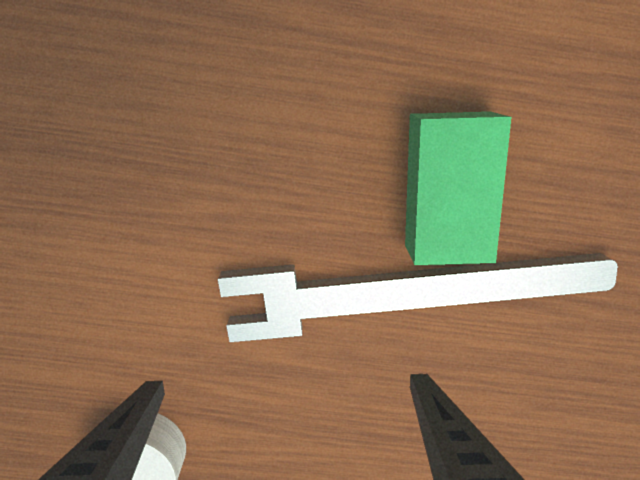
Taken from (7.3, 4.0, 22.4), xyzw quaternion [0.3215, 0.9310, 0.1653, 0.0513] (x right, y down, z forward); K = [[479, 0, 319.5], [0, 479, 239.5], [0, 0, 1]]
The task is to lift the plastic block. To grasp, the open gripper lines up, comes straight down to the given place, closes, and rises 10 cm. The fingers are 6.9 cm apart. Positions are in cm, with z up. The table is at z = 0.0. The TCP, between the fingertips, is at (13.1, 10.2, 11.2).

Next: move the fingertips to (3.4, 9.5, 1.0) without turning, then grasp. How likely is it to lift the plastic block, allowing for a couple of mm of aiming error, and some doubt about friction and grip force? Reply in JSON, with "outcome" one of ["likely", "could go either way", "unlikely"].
{"outcome": "could go either way"}
